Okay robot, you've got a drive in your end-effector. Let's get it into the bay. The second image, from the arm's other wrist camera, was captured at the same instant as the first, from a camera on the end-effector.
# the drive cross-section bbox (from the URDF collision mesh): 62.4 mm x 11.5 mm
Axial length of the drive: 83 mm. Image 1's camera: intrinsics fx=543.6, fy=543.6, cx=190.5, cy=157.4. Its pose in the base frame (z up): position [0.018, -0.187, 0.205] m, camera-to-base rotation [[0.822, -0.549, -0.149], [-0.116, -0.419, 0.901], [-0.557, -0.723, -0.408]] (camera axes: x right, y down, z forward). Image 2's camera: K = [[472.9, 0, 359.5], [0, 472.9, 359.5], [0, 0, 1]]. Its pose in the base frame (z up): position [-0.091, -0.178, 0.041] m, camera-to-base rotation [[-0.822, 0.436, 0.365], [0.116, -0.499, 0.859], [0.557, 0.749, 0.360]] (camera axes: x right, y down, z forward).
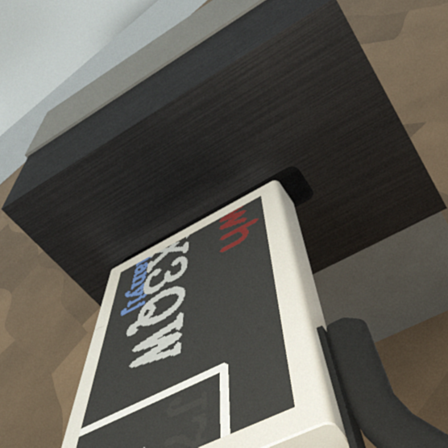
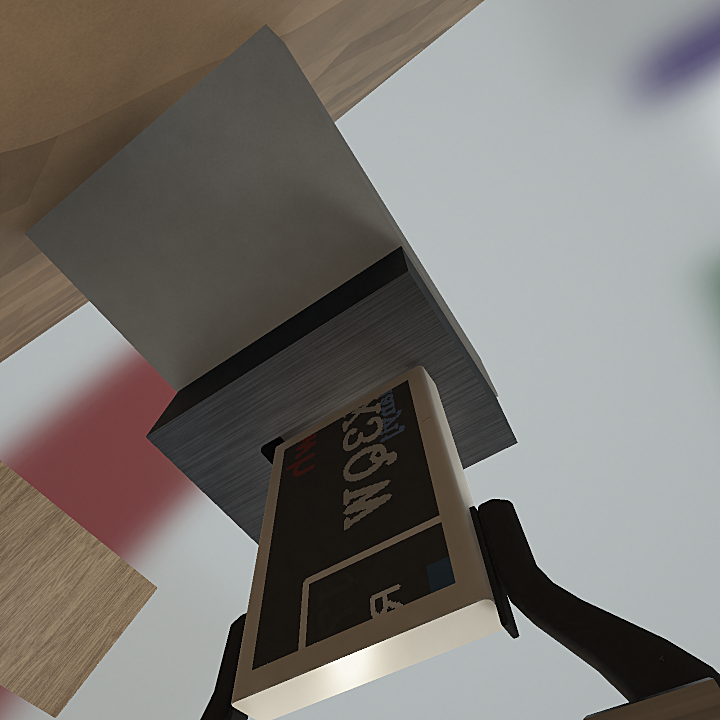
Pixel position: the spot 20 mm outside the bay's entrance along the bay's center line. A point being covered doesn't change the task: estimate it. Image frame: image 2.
(336, 456)
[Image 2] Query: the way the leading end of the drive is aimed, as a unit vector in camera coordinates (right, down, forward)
[-0.04, -0.50, 0.86]
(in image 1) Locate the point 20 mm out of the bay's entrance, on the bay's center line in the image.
(218, 272)
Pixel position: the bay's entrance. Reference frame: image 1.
(214, 229)
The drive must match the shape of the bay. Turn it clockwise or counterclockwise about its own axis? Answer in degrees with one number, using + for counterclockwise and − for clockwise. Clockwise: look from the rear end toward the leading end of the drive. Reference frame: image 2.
0
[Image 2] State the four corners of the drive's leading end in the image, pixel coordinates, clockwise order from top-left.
(273, 447), (420, 363), (437, 386), (292, 467)
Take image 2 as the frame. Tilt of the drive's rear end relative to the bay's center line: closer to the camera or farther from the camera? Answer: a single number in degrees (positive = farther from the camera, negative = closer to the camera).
4
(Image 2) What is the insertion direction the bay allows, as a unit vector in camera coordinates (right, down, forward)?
[0.02, -0.44, 0.90]
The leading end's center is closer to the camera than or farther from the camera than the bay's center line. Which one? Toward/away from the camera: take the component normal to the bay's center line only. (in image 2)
Closer
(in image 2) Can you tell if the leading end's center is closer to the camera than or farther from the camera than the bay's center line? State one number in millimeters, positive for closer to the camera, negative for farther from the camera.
3.0
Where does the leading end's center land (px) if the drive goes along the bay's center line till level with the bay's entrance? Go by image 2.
(353, 415)
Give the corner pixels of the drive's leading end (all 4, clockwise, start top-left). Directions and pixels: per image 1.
(109, 270), (276, 178), (295, 206), (130, 294)
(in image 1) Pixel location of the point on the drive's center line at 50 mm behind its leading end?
(193, 361)
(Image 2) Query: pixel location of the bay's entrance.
(339, 421)
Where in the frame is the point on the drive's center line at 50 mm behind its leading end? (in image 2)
(357, 534)
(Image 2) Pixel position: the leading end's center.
(352, 418)
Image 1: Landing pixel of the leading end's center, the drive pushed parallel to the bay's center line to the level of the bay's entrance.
(198, 236)
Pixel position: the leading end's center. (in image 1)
(198, 239)
